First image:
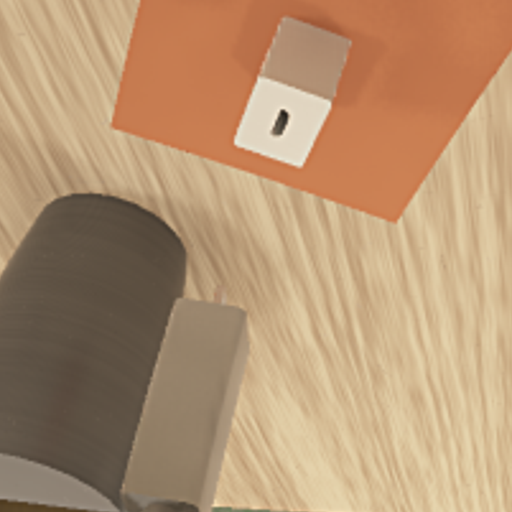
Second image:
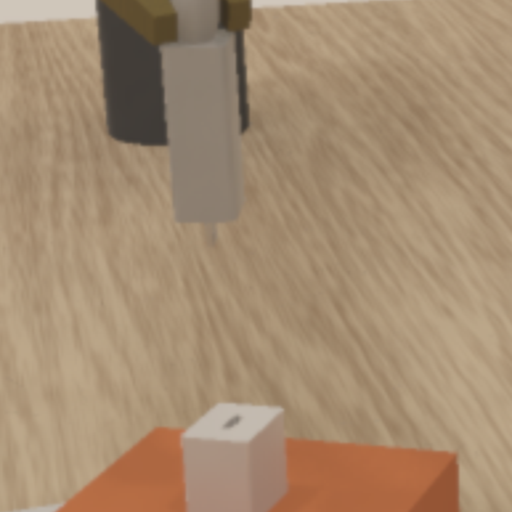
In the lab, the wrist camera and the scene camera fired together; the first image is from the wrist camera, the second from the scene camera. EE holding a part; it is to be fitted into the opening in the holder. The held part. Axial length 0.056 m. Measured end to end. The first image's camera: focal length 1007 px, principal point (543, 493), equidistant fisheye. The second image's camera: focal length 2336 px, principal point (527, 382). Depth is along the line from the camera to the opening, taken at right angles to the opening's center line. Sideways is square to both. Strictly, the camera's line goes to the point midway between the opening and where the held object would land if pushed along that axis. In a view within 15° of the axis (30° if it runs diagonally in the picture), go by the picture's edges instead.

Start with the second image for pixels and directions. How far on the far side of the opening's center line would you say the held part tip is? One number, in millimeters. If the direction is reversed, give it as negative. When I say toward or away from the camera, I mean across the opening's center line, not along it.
-2.4
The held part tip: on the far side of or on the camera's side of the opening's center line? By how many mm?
Camera's side, 2.4 mm
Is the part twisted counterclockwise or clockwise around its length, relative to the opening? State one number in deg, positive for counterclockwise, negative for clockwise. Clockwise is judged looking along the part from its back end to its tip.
+15
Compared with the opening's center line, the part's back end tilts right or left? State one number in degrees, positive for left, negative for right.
0
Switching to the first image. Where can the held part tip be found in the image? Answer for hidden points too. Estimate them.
(222, 293)
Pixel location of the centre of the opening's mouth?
(281, 123)
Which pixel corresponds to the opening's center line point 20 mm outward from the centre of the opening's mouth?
(249, 219)
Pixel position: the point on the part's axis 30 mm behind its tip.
(171, 488)
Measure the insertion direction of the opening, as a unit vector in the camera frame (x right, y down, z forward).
[0.08, -0.90, 0.43]
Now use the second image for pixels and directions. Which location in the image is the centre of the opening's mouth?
(233, 422)
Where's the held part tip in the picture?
(212, 244)
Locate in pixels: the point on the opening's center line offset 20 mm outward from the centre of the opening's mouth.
(225, 308)
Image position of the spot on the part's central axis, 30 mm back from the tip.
(199, 63)
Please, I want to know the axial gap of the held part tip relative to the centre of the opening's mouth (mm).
31.9 mm
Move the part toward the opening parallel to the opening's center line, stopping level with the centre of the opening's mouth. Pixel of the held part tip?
(224, 427)
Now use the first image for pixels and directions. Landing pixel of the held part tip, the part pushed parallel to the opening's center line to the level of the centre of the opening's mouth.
(273, 134)
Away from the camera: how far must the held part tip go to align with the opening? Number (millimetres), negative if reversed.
-2.8
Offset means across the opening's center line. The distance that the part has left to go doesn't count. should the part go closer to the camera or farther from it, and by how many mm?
closer to the camera, 2.8 mm
